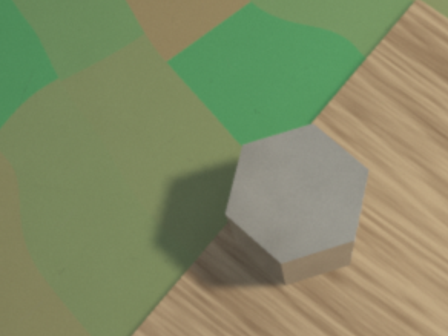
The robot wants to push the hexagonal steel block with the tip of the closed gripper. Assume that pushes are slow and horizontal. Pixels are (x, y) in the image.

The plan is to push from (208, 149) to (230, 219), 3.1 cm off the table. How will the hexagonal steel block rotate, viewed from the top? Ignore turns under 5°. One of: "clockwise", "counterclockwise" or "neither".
counterclockwise
